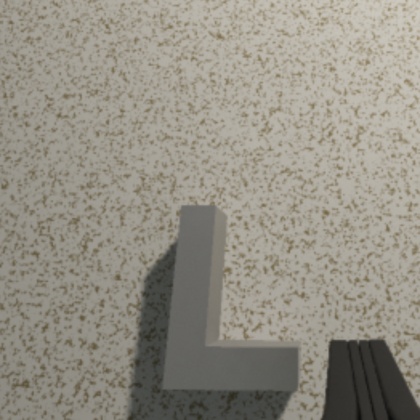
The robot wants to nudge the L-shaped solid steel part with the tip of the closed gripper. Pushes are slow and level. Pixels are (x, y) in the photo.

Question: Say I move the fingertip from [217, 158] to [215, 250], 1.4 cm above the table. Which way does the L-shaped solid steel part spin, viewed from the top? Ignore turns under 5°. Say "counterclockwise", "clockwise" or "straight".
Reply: straight
